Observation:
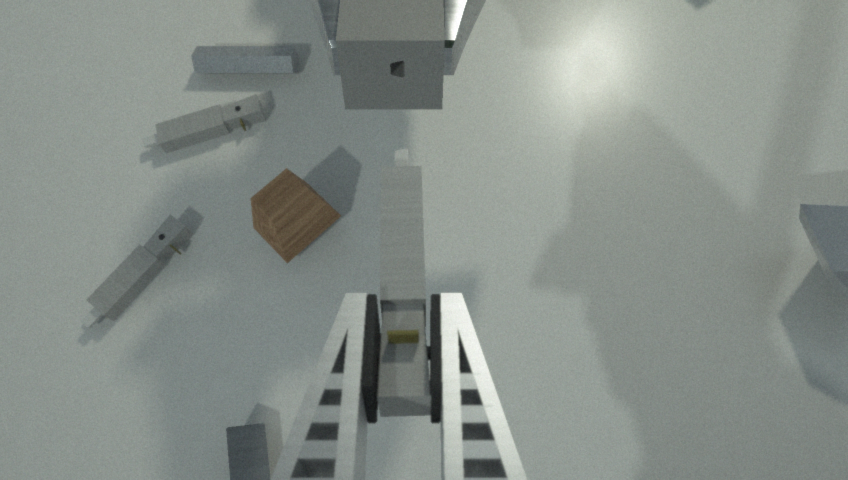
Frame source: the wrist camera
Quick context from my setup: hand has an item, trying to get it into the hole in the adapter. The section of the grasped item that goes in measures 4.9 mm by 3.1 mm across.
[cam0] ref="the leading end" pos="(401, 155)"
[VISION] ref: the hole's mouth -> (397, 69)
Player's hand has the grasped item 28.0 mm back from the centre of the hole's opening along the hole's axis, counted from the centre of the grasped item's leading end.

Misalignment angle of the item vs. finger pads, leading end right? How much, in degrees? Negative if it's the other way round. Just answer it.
-2

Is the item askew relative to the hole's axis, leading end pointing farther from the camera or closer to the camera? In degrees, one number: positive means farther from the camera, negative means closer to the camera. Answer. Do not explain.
0

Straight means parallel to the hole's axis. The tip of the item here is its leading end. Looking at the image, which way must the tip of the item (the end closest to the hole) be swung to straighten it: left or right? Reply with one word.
right

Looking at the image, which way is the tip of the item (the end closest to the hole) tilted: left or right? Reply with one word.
left

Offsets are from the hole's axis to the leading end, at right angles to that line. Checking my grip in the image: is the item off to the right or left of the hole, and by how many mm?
Right, 1.5 mm

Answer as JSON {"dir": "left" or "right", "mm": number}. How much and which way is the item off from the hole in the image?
{"dir": "right", "mm": 1.5}

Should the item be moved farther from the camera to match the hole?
Yes

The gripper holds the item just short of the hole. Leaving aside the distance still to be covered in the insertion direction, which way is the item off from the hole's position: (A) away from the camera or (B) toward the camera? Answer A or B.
B

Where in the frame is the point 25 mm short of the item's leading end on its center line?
(402, 252)

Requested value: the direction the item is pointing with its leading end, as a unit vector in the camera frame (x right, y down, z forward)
[-0.03, -0.83, 0.55]

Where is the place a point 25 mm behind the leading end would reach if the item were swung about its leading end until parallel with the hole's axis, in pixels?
(399, 252)

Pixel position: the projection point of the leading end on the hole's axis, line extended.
(394, 158)

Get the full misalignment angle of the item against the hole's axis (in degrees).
2
